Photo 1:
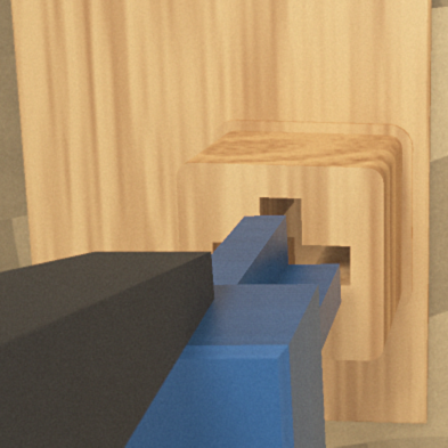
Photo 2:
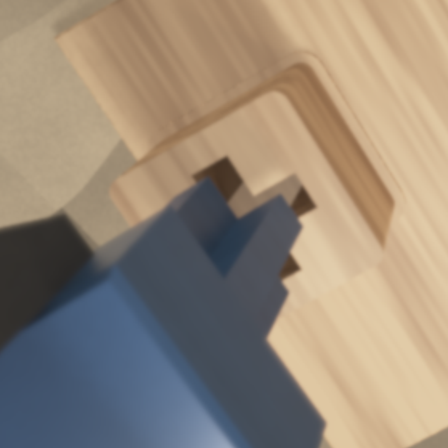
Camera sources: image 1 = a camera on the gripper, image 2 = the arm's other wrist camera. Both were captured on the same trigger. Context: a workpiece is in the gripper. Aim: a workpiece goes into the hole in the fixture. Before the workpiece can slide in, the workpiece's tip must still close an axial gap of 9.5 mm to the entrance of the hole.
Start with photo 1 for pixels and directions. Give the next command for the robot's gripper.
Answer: It's lined up and straight, so slide it straight in.
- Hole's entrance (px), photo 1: (281, 263)
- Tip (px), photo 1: (269, 283)
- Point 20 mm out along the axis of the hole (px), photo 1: (249, 309)
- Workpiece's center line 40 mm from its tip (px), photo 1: (193, 404)
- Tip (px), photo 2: (232, 244)
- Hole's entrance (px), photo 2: (247, 223)
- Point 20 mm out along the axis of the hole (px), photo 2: (216, 269)
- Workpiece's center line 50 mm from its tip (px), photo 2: (113, 418)
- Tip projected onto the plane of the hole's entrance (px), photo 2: (246, 224)
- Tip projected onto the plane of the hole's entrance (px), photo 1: (283, 263)

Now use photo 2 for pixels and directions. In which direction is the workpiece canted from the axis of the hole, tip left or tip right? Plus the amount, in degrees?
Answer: Right, 1°
